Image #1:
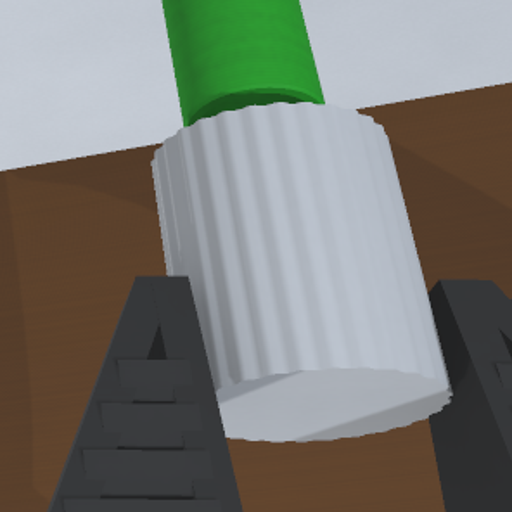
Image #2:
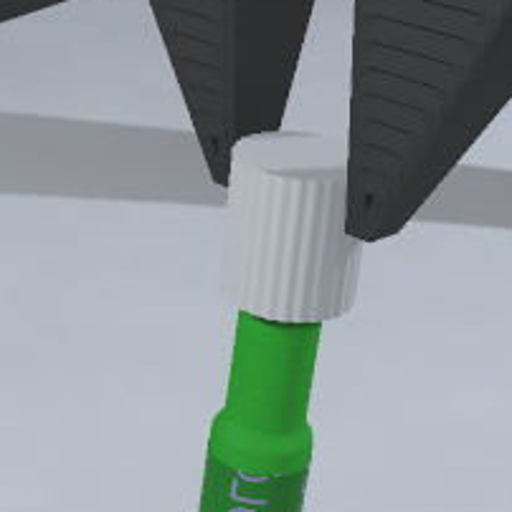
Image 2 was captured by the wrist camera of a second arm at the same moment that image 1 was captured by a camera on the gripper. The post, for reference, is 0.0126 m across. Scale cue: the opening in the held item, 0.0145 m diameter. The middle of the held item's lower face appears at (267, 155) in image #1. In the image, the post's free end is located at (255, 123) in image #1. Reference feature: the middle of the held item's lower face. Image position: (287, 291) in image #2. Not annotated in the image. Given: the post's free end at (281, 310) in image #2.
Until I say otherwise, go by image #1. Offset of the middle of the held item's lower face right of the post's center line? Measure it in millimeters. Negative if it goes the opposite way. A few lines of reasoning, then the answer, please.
Leading end at (267, 155), post at (255, 123)
Gap along the axis ≈ 3.3 mm
Pushed straight on, it lands at (260, 122)
Its miss has a component of 5.4 px right
Scale that way ≈ 11.48 px/mm
Offset = 5.4 / 11.48 = 0.5 mm
=> 0.5
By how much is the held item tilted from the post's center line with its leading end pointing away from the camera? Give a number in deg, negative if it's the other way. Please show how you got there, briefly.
If it were straight, the held item would be seen about 62° from end-on
It's seen about 66° from end-on
Its tail end leans 66 - 62 = 4° away from the camera, so its leading end points toward the camera
=> -4
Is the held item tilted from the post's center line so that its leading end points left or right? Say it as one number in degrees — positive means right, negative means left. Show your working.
Leading end at (267, 155)
20 mm back along its center line: (312, 385)
If it were straight, that would be at (316, 379)
The difference has a component of 4.6 px left
At about 13.03 px/mm, that's 4.6 / 13.03 = 0.4 mm
Its tail end leans asin(0.4 / 20) = 1° that way, so its leading end points right
=> 1
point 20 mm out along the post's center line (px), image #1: (301, 340)
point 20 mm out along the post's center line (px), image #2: (300, 185)
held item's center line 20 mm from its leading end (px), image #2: (302, 166)
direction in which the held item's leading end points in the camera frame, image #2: [-0.09, 0.92, 0.39]
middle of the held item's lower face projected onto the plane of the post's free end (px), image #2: (284, 311)
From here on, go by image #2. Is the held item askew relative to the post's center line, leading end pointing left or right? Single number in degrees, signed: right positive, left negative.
2
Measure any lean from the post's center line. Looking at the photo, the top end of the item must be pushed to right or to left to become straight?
right
